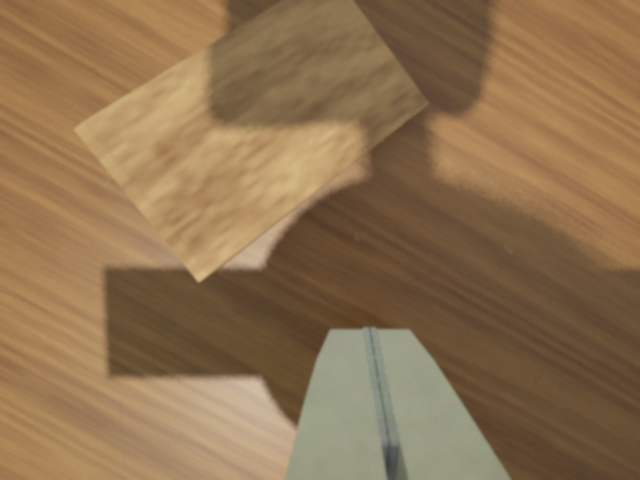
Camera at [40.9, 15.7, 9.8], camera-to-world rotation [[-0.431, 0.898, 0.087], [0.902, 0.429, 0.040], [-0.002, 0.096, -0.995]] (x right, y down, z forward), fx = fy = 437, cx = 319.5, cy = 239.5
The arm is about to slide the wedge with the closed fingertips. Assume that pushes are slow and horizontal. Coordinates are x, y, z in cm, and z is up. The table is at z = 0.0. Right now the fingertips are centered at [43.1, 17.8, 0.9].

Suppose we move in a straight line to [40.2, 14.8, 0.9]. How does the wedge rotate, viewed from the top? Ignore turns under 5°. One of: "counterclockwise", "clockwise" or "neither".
counterclockwise
